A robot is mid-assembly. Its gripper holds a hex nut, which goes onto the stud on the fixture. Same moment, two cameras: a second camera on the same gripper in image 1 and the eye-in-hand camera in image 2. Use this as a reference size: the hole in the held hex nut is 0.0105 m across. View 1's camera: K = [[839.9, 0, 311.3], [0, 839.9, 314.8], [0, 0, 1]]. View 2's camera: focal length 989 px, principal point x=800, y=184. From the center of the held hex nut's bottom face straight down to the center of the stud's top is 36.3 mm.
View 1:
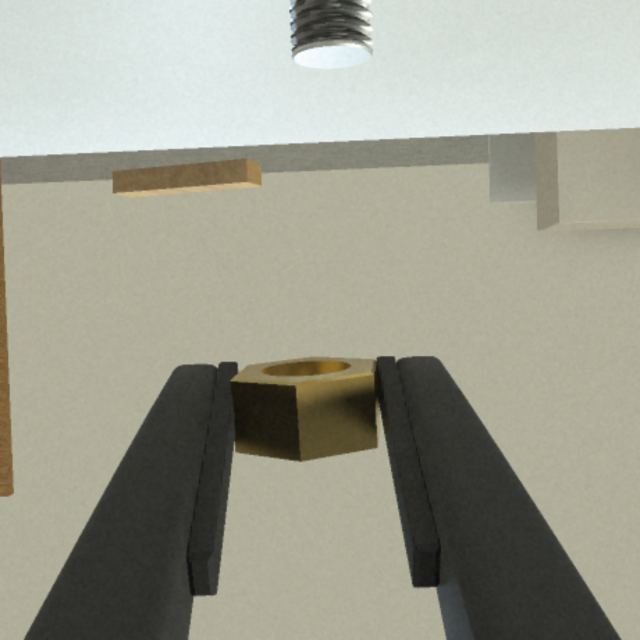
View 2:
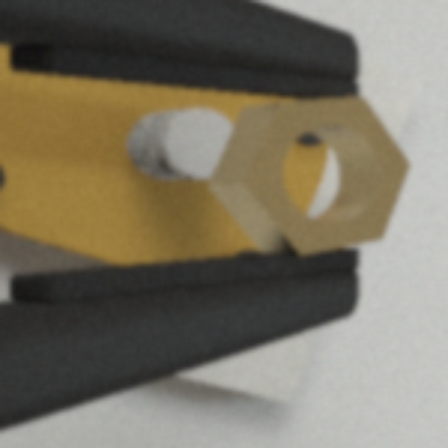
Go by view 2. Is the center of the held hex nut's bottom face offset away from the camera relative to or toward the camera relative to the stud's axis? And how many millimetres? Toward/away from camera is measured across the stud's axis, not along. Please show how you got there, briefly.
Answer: View 2: leading end at x=294, y=175, stud at x=202, y=143
View 1: leading end at x=306, y=368, stud at x=332, y=57
Let g be the gap along the axis, d the offset away from view 2's camera, and s the offset downward in view 2
s ≈ 4.3 mm
In view 2 it looks 8.5 mm out along the axis: 0.3 g + 0.95 d - 0.04 s = 8.5
In view 1 it looks 34.3 mm out along the axis: 0.96 g + 0.28 d = 34.3
Solving: g = 36.4 mm, d = -2.4 mm
So: toward, 2.4 mm

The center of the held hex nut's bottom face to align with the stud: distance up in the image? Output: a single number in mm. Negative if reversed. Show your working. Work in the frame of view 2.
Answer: Leading end at x=294, y=175, stud at x=202, y=143
Gap along the axis ≈ 36.3 mm
Pushed straight on, it lands at x=184, y=175
Its miss has a component of 31.0 px down in the image
Scale that way ≈ 7.28 px/mm
Offset = 31.0 / 7.28 = 4.3 mm
So: 4.3

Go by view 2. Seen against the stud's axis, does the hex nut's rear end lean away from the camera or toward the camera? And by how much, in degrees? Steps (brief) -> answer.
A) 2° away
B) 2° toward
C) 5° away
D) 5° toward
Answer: Leading end at x=294, y=175
10 mm back along its center line: x=340, y=173
If it were straight, that would be at x=333, y=176
The difference has a component of 7.9 px away from the camera
At about 9.55 px/mm, that's 7.9 / 9.55 = 0.8 mm
Its rear end leans asin(0.8 / 10) = 5° that way, so its leading end points toward the camera
So: C

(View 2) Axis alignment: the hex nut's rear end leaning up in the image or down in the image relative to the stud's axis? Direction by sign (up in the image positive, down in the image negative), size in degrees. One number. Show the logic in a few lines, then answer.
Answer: Leading end at x=294, y=175
10 mm back along its center line: x=340, y=173
If it were straight, that would be at x=333, y=176
The difference has a component of 2.5 px up in the image
At about 9.43 px/mm, that's 2.5 / 9.43 = 0.3 mm
Its rear end leans asin(0.3 / 10) = 2° that way, so its leading end points down in the image
So: 2

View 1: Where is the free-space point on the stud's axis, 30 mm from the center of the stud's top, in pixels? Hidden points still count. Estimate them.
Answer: x=341, y=312

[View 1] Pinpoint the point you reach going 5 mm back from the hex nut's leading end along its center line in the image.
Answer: x=308, y=410

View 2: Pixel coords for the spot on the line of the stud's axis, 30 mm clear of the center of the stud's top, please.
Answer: x=291, y=138

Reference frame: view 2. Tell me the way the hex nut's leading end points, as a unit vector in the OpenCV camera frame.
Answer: [-0.80, 0.02, 0.60]

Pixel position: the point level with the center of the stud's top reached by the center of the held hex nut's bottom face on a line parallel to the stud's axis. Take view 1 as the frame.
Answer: x=295, y=53

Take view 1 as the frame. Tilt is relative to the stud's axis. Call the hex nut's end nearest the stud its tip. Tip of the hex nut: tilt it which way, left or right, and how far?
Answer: 2° to the right
